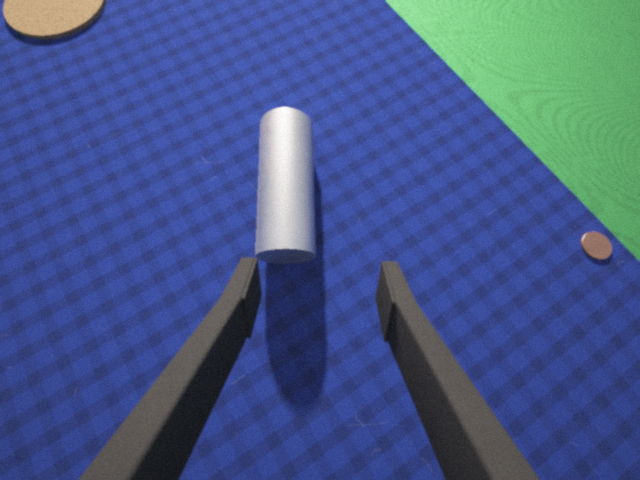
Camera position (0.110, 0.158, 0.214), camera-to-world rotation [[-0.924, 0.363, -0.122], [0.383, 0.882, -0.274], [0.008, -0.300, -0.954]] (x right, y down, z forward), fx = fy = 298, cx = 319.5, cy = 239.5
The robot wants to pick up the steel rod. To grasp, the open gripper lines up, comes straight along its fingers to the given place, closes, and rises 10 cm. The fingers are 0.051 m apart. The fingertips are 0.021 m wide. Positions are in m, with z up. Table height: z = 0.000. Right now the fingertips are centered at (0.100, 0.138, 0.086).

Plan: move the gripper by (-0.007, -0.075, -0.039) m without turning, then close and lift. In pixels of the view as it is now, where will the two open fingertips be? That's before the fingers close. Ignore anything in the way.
(242, 174) and (323, 176)

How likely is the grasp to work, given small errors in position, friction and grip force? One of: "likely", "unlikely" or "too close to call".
unlikely

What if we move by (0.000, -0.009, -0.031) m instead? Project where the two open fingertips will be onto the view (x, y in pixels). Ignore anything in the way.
(264, 273) and (359, 275)

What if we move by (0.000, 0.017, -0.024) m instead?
(280, 317) and (383, 320)
